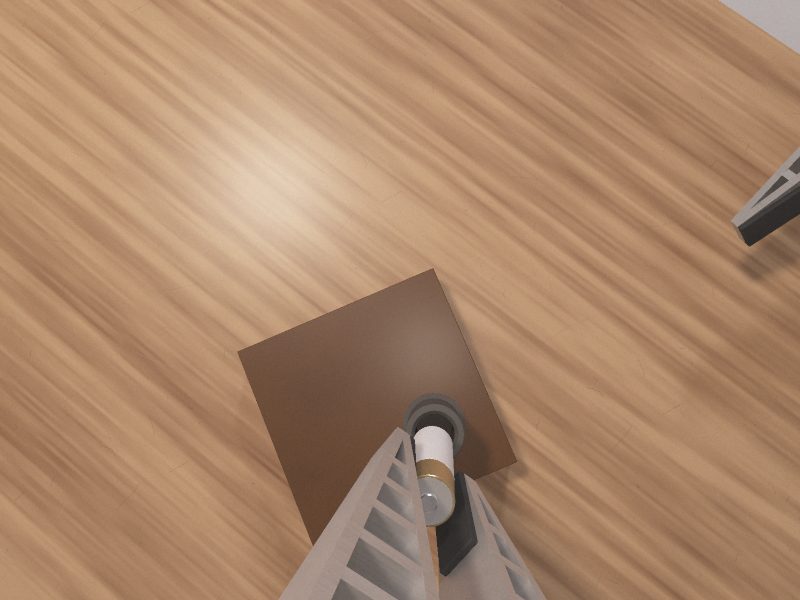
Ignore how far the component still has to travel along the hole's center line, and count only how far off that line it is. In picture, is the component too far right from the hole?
No
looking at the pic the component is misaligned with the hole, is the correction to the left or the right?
to the right
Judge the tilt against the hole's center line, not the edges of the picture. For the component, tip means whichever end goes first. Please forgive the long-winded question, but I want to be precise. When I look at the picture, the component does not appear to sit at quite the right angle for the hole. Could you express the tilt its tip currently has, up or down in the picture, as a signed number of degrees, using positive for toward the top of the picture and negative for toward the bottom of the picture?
+7°
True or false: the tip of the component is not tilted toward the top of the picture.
False
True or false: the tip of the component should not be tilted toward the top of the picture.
True
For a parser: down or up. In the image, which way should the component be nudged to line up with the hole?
up
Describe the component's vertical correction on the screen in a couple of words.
Move it up
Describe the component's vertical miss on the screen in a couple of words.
Too far down
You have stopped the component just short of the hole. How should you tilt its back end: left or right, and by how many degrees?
Right, 2°
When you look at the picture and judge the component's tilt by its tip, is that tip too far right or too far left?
The tip is too far right.
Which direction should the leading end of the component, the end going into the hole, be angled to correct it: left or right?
left
